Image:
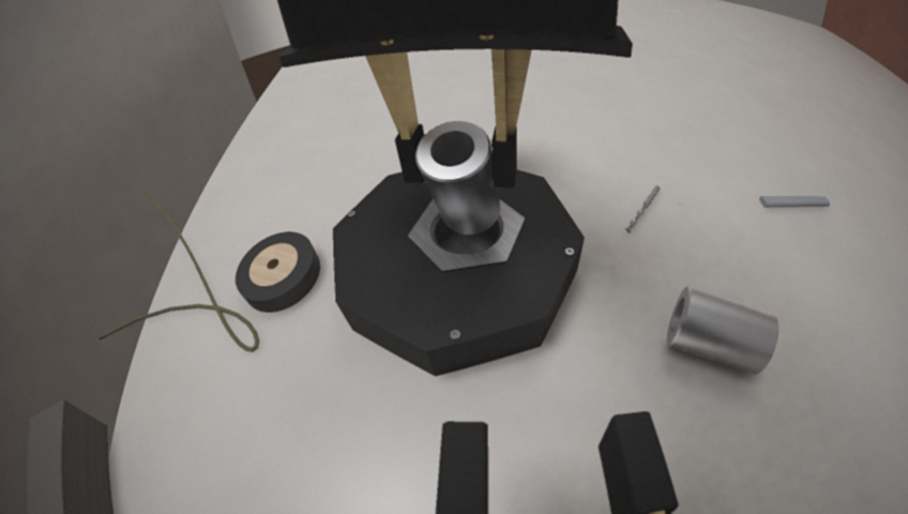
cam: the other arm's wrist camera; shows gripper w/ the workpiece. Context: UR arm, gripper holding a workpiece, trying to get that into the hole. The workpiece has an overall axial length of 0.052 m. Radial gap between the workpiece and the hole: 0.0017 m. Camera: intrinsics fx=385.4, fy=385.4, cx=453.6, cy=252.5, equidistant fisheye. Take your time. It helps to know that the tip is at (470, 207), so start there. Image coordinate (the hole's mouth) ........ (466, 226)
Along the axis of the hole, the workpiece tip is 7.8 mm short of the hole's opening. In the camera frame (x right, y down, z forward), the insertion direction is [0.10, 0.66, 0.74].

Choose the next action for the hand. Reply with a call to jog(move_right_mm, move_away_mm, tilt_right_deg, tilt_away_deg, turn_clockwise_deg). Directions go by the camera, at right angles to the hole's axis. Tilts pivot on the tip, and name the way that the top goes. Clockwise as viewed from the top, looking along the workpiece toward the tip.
jog(-3.0, -6.1, 6, 20, 0)
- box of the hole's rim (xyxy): [433, 204, 499, 251]
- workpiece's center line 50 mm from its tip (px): (453, 150)
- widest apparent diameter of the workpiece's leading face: 60 px
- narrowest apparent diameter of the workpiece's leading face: 52 px
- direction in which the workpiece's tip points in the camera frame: [0.18, 0.36, 0.92]
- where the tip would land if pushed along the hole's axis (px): (471, 218)
